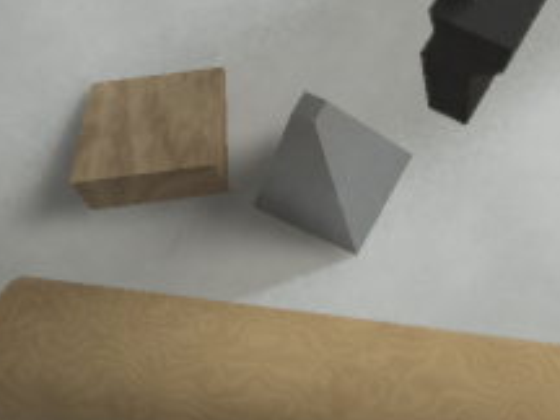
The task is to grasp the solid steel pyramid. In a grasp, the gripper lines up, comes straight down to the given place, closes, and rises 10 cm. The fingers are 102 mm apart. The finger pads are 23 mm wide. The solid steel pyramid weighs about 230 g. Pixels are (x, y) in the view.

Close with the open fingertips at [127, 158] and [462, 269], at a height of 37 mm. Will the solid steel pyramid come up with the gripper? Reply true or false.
false
